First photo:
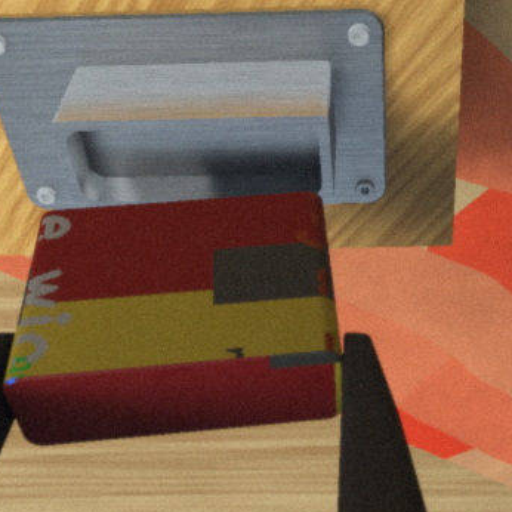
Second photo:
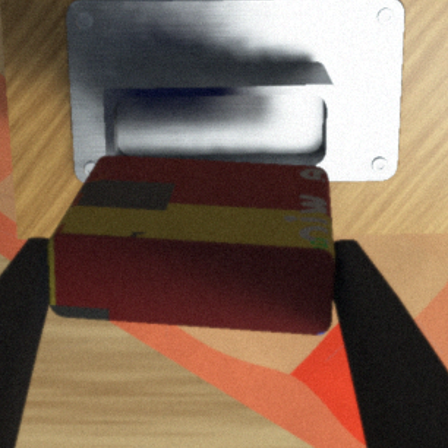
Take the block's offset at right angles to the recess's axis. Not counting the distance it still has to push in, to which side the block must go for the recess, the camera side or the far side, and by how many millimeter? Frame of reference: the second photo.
To the camera side, 4.5 mm.

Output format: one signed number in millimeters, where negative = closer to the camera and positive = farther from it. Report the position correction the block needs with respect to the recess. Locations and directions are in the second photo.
-4.5

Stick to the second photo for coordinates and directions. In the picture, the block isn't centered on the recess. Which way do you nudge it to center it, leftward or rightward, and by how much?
Rightward, 3.1 mm

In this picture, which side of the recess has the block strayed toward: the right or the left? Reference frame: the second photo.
It has strayed toward the left.

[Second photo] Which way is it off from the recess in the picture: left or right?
Left

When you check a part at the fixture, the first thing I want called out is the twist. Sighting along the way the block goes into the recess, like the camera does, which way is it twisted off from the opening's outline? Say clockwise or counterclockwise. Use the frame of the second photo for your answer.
clockwise

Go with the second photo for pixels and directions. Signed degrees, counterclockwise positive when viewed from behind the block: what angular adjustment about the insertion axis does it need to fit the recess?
+2

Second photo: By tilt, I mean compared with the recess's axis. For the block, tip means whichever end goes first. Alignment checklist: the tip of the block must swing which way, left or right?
left
